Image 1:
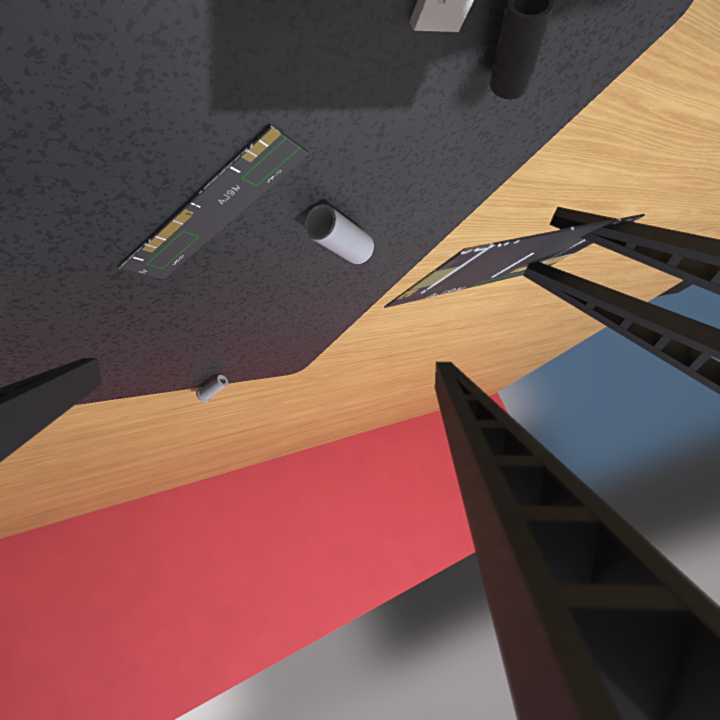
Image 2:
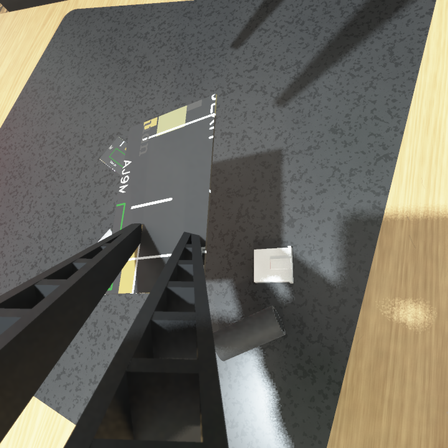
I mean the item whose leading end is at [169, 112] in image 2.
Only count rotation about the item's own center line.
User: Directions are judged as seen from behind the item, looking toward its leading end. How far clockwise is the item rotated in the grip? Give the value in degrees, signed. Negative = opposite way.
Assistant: -29.7
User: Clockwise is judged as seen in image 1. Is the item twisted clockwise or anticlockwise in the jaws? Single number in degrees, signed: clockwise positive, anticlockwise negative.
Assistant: +29.7
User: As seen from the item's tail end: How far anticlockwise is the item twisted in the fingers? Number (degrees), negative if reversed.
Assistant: +29.7
